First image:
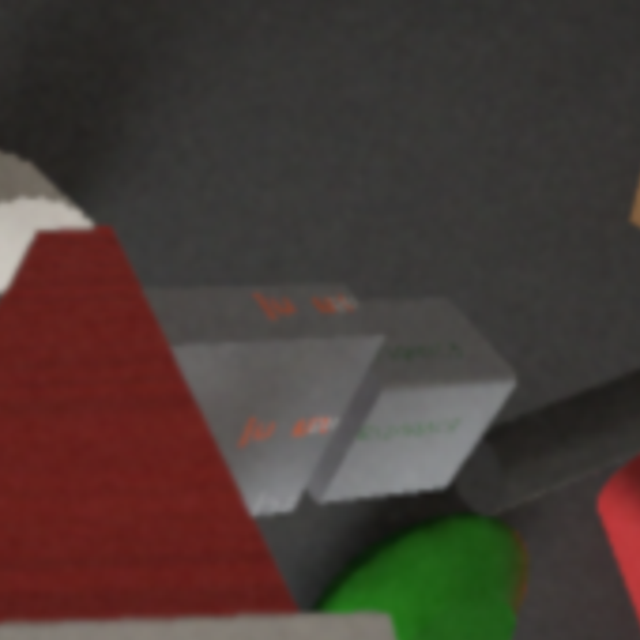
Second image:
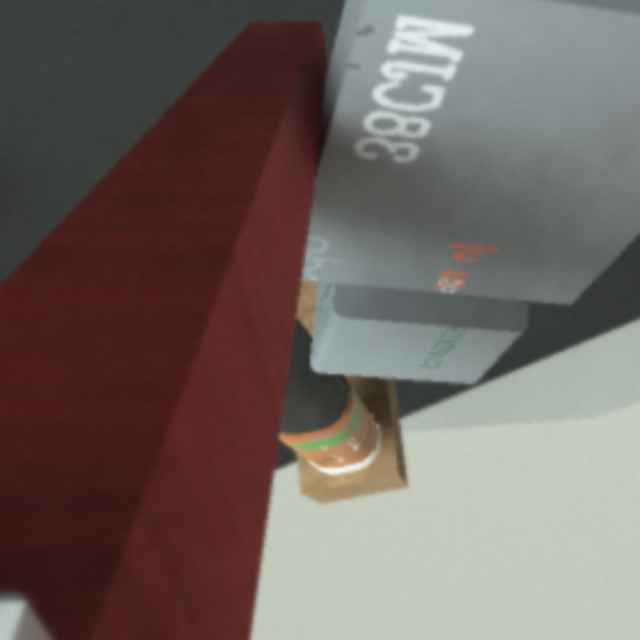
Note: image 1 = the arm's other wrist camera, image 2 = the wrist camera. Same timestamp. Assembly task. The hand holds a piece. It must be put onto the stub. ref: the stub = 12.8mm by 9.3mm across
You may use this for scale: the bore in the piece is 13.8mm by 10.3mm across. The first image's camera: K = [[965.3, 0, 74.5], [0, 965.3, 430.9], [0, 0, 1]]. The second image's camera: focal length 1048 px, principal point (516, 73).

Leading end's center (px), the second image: (399, 310)
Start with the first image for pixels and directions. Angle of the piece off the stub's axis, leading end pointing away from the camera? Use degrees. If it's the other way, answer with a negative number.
10.0
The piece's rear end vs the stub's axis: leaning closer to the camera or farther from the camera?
Closer
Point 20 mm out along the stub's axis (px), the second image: (218, 311)
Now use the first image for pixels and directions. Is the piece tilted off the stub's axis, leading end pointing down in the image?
Yes
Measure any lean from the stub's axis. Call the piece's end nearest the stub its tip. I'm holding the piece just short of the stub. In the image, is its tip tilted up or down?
Down
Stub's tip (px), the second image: (256, 350)
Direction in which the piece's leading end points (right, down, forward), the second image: [-0.28, 0.51, 0.82]
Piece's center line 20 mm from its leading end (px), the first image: (312, 403)
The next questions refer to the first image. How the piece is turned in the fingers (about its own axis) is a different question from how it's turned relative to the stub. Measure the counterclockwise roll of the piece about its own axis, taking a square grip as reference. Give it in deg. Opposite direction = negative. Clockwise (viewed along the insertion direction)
0.5
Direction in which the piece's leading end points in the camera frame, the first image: [0.93, -0.08, 0.36]
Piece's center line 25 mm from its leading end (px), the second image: (447, 227)
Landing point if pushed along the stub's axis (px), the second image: (404, 327)
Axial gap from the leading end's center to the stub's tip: 8.6 mm
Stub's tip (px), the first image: (477, 475)
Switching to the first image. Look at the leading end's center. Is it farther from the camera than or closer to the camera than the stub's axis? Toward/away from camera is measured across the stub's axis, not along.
Closer
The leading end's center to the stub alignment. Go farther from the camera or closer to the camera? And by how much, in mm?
13.9 mm farther
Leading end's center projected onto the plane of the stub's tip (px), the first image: (500, 372)
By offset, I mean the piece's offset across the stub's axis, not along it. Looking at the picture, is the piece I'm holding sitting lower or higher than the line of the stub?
higher
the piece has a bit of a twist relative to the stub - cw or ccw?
cw
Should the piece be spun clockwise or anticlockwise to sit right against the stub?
anticlockwise
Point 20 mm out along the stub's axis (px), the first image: (357, 524)
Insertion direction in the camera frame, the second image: [-0.02, 0.44, 0.90]
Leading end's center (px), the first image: (445, 393)
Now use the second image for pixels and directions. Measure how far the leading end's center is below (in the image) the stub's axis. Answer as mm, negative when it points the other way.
-2.9
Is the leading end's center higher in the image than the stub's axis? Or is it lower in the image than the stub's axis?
Higher
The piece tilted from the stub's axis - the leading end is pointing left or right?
Left
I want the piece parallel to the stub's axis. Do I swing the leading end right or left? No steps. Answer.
Right
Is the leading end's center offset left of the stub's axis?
No
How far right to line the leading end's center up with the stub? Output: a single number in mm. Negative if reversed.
-17.9
